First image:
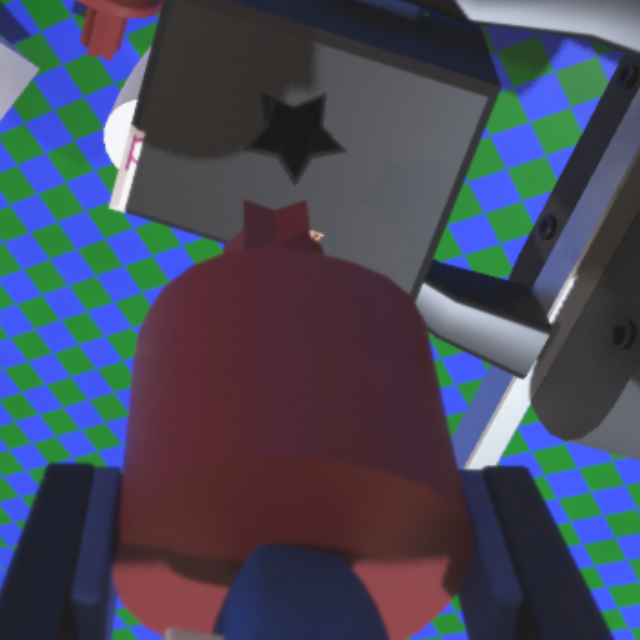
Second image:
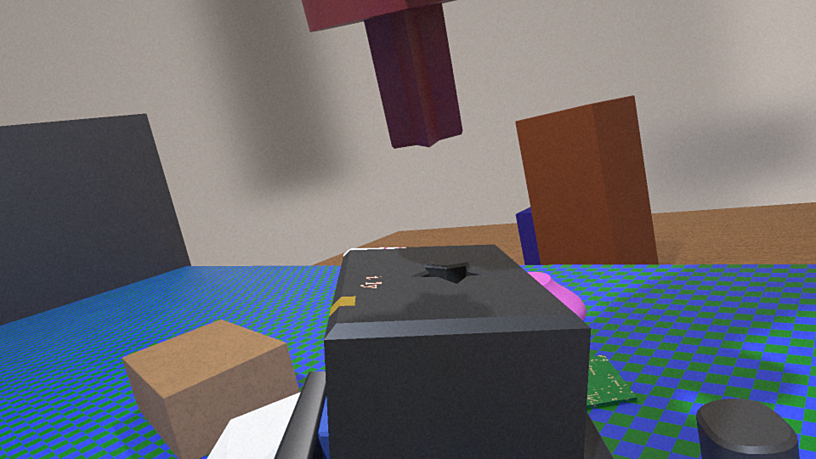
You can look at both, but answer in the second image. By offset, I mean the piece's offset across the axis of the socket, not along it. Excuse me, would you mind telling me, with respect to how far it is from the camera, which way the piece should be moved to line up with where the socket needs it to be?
Farther from the camera

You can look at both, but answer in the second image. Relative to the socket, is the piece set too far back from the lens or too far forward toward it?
Too far forward toward the lens, 1.2 mm.

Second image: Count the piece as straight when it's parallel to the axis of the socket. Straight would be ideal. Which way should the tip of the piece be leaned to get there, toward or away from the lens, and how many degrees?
Toward the lens, 13°

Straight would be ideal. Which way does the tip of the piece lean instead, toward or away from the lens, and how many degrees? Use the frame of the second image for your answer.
Away from the lens, 13°

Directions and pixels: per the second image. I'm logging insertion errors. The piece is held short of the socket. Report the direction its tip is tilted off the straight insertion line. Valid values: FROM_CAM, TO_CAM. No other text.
FROM_CAM

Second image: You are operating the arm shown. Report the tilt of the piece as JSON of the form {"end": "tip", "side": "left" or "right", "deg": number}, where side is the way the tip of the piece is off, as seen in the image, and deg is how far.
{"end": "tip", "side": "right", "deg": 10}

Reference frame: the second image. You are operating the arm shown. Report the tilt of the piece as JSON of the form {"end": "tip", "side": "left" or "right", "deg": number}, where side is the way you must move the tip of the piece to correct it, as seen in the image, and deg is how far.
{"end": "tip", "side": "left", "deg": 10}

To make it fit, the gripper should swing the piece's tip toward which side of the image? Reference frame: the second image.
Left

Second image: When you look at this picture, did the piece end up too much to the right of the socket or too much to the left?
left
